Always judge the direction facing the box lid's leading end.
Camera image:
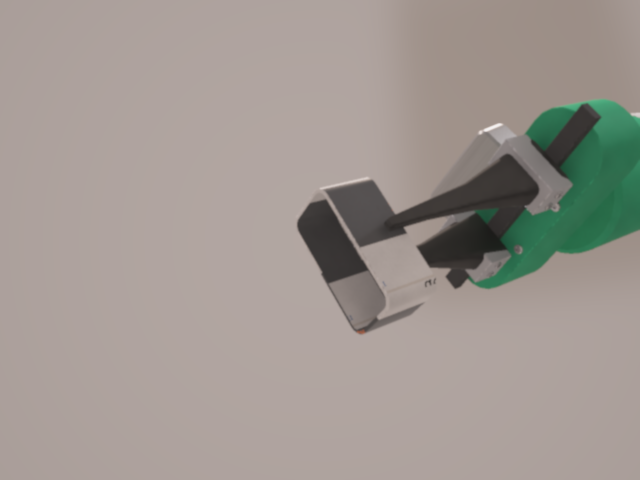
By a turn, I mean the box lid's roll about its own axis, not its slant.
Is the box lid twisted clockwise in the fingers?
yes
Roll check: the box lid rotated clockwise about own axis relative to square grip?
yes
